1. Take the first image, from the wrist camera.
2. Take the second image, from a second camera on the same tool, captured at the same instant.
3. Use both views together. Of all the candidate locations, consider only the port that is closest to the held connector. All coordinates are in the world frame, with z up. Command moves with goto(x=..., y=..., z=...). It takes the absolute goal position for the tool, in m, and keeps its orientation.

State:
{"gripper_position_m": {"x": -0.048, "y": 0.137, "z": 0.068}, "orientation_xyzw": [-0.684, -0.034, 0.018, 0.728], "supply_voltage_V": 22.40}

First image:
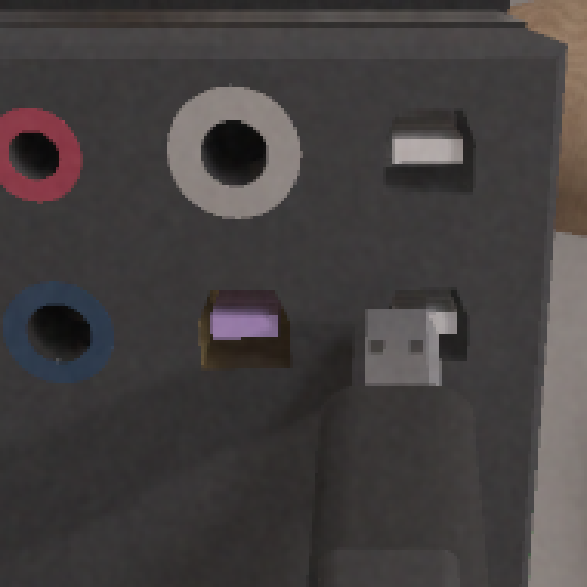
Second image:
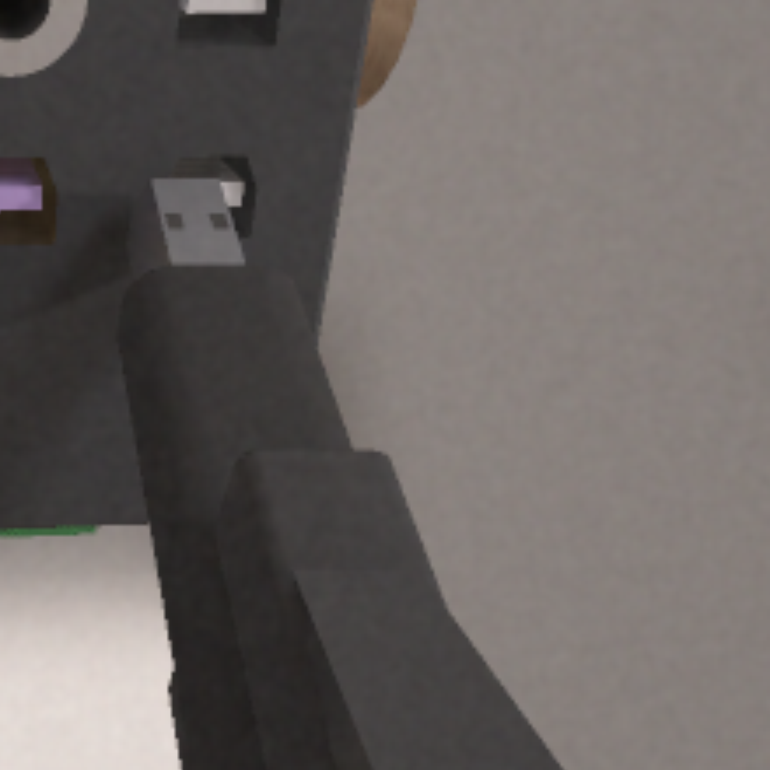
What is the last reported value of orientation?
[-0.684, -0.034, 0.018, 0.728]
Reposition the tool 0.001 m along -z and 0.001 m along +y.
goto(x=-0.048, y=0.138, z=0.067)
